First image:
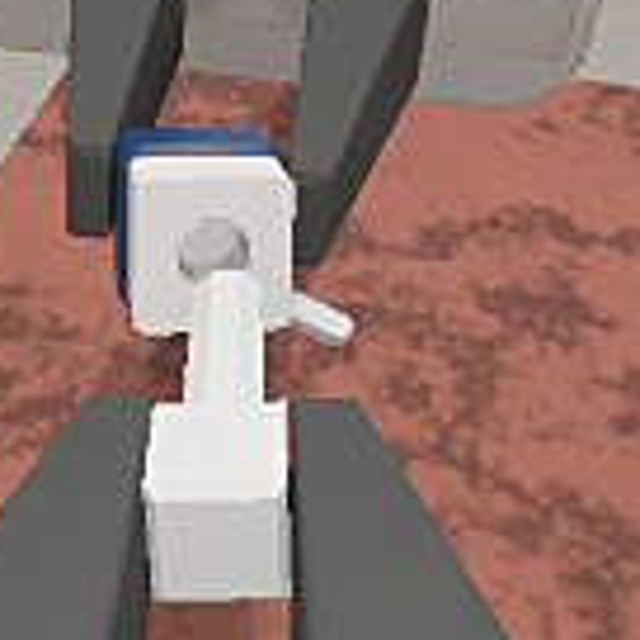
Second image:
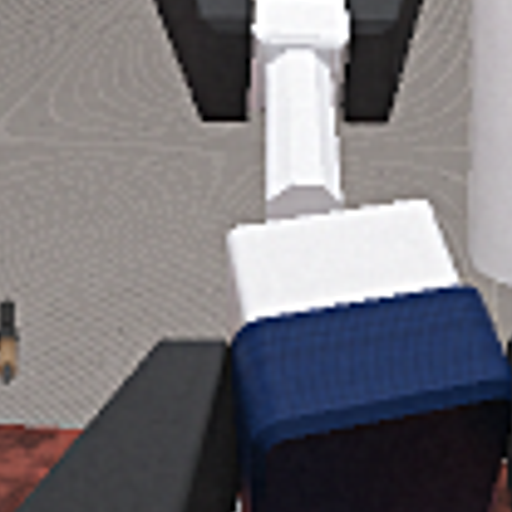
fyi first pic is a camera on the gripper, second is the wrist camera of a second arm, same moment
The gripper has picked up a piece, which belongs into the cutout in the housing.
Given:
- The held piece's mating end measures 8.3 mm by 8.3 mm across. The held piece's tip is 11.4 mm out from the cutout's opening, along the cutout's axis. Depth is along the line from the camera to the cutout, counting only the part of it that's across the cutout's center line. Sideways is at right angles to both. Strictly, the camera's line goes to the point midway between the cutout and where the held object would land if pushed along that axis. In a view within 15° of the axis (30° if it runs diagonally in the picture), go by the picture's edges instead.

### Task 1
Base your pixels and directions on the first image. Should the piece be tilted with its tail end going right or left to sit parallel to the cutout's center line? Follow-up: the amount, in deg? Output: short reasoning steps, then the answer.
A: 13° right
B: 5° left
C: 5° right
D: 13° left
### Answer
Leading end at (228,300)
30 mm back along its center line: (222,458)
If it were straight, that would be at (278,415)
The difference has a component of 68.9 px left
At about 10.21 px/mm, that's 68.9 / 10.21 = 6.7 mm
Its tail end leans asin(6.7 / 30) = 13° that way, so its leading end points right
Final answer: A
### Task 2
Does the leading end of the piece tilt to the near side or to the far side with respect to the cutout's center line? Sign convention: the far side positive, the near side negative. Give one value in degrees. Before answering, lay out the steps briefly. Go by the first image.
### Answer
Leading end at (228,300)
30 mm back along its center line: (222,458)
If it were straight, that would be at (278,415)
The difference has a component of 19.4 px to the far side
At about 9.29 px/mm, that's 19.4 / 9.29 = 2.1 mm
Its tail end leans asin(2.1 / 30) = 4° that way, so its leading end points to the near side
Final answer: -4
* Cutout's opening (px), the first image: (214,255)
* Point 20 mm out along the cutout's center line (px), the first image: (240,313)
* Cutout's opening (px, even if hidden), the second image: (327,281)
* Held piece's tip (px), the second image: (303,214)
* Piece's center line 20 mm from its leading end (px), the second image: (299,115)
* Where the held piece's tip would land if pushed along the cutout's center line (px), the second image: (325,292)
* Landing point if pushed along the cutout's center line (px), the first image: (215,267)
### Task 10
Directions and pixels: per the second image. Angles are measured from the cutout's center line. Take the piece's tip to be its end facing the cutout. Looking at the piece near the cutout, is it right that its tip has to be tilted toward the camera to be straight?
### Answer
No
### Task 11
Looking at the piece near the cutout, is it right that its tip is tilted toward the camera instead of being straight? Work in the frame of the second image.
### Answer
Yes
